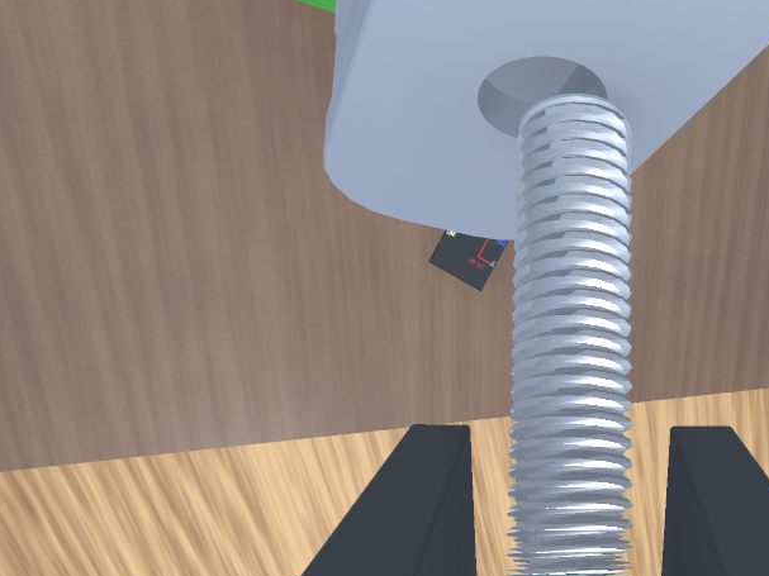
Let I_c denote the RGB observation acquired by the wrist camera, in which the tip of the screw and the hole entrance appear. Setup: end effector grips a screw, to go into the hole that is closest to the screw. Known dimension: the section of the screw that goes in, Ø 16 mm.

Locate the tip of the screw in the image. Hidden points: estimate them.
(573,127)

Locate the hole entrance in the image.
(542,102)

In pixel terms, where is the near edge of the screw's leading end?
(575,92)

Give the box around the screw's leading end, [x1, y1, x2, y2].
[521, 92, 626, 157]

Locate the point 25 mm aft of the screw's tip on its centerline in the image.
(572,296)

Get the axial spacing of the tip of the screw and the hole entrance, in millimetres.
1 mm

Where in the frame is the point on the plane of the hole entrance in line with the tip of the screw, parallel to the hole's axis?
(573,120)

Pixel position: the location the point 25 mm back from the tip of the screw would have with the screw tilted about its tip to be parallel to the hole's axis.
(572,296)

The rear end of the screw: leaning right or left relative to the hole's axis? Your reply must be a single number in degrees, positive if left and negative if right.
0

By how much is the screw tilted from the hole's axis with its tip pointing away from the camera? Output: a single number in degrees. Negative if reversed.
0

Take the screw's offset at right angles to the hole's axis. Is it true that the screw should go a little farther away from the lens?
No

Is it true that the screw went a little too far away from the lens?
Yes
